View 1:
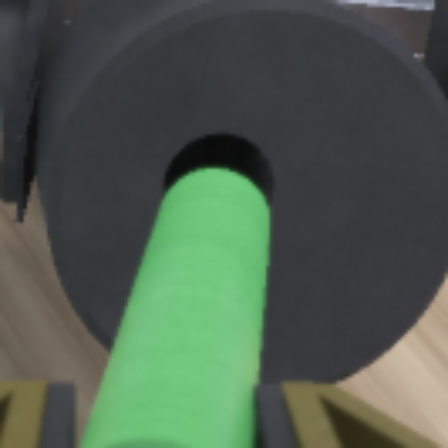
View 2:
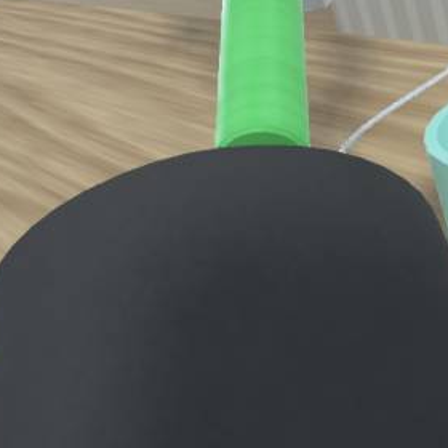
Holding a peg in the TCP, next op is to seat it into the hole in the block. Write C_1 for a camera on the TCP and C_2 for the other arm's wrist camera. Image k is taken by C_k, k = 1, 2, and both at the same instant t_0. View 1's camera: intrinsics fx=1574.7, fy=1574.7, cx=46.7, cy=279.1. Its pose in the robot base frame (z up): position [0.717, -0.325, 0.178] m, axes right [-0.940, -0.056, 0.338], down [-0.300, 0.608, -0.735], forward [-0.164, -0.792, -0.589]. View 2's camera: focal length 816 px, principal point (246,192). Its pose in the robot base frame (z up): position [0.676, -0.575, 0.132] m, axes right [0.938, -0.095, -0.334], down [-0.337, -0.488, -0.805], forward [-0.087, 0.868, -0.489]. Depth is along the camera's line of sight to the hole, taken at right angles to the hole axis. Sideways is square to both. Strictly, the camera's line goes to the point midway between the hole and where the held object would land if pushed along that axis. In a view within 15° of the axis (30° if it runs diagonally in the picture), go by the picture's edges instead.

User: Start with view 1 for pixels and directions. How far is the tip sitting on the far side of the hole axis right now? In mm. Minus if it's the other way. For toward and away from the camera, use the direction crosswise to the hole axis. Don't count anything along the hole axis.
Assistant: -2.2

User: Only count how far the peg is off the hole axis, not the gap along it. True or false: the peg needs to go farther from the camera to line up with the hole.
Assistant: True

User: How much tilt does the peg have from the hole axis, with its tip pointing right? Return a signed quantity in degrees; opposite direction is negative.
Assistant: 10

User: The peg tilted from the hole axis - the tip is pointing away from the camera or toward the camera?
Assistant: away
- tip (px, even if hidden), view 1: (214,221)
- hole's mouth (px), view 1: (218,188)
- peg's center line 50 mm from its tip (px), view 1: (183,372)
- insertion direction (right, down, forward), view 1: [-0.06, -0.31, 0.95]
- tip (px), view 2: (262,163)
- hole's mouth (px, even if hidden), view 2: (265,273)
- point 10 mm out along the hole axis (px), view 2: (248,210)
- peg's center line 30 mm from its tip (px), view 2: (262,25)
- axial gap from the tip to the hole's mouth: 17.5 mm
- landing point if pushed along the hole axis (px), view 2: (292,267)
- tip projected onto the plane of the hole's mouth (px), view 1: (192,184)

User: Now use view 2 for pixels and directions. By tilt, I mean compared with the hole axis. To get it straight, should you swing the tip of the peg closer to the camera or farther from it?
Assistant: farther

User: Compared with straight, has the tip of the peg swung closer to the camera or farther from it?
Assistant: closer
